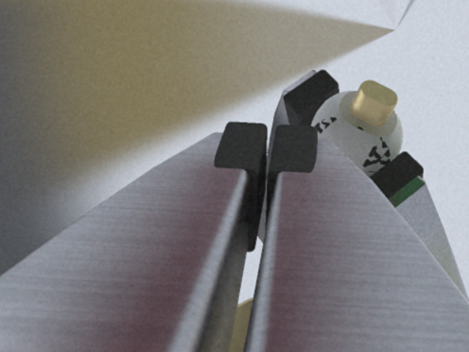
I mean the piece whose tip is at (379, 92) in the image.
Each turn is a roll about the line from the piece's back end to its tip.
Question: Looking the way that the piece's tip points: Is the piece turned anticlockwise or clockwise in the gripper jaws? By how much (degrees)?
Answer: 29° clockwise
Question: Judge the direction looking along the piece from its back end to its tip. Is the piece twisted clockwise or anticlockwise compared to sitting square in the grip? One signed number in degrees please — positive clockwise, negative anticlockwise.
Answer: +29
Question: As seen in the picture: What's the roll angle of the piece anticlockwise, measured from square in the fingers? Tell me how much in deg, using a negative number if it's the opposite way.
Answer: +29
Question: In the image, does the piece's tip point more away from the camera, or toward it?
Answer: Toward
